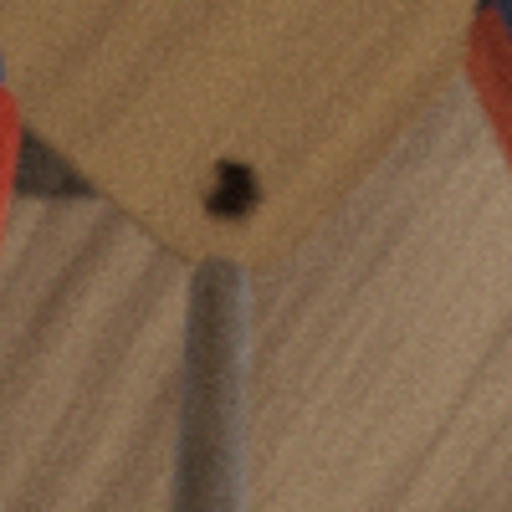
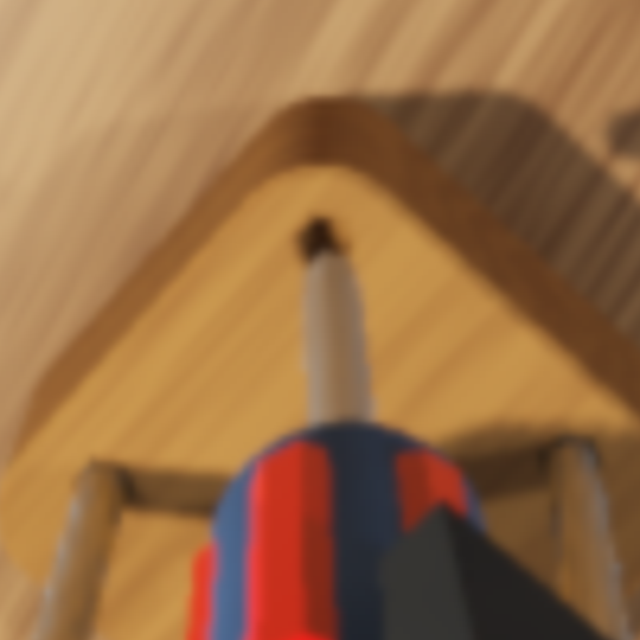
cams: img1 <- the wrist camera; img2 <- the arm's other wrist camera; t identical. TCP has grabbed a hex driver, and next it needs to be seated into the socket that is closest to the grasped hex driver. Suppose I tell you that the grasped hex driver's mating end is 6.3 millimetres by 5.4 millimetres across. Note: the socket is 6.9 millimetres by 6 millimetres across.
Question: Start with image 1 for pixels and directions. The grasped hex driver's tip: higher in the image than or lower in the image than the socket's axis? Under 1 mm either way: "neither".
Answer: lower

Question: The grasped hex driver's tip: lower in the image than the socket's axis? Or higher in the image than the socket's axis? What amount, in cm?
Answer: lower, 0.31 cm

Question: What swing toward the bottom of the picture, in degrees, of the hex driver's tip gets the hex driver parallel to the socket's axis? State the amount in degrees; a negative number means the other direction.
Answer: 2

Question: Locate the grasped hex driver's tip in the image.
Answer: [219, 282]

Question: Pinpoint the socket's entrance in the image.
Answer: [227, 191]

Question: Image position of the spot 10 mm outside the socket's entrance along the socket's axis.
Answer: [230, 216]

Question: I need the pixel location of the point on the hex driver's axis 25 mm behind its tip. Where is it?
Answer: [215, 370]

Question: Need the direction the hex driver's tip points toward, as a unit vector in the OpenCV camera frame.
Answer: [0.02, -0.53, 0.85]

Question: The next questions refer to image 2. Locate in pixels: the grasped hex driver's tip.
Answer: [332, 278]

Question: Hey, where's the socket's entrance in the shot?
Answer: [324, 244]

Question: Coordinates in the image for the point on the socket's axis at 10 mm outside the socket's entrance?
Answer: [322, 269]

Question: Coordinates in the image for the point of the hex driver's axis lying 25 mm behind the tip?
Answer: [336, 342]

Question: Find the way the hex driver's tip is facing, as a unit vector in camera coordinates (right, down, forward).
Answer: [-0.02, -0.43, 0.90]

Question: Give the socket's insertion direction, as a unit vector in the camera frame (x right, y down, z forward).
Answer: [0.02, -0.47, 0.88]

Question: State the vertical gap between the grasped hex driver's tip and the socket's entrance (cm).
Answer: 2.33 cm

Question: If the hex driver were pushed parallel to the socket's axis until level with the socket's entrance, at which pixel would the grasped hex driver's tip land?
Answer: [336, 218]

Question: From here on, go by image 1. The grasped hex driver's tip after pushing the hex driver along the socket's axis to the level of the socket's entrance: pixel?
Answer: [214, 221]

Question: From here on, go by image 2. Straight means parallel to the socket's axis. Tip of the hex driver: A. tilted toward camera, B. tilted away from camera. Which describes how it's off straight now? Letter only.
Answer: B
